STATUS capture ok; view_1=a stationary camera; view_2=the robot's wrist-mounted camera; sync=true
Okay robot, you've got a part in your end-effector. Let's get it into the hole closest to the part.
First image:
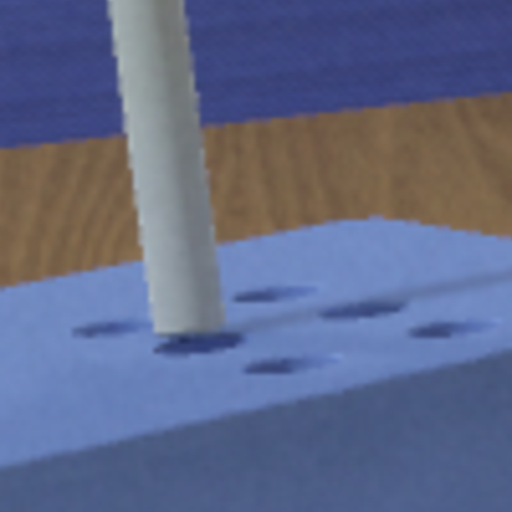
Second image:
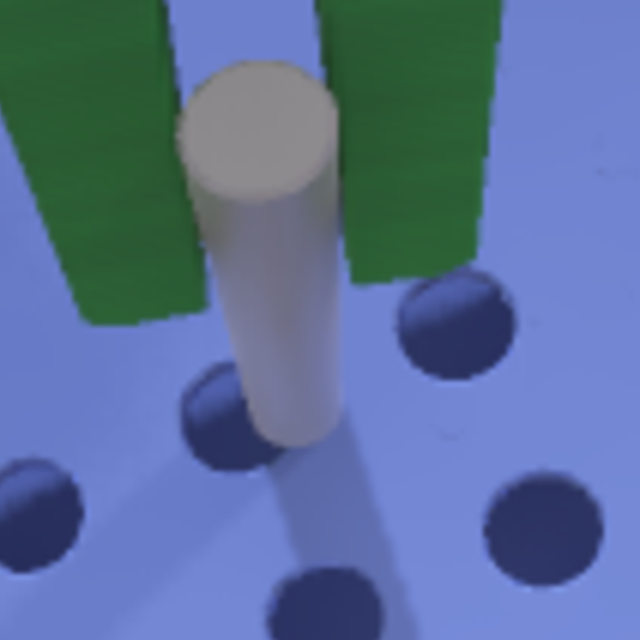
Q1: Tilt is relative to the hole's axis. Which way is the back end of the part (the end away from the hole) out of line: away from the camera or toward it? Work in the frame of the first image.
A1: Away from the camera

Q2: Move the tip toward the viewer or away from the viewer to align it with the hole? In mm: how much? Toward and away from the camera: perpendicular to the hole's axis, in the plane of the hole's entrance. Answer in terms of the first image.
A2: Toward, 5.4 mm
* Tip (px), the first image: (191, 332)
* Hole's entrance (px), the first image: (203, 344)
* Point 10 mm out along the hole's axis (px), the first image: (192, 261)
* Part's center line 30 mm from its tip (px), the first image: (157, 84)
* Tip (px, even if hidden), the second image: (296, 404)
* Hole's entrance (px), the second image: (237, 417)
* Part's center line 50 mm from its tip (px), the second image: (276, 268)
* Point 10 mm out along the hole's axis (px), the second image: (216, 397)
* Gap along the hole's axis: 0.6 mm
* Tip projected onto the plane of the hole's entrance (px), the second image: (297, 405)
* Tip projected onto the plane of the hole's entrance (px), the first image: (191, 337)
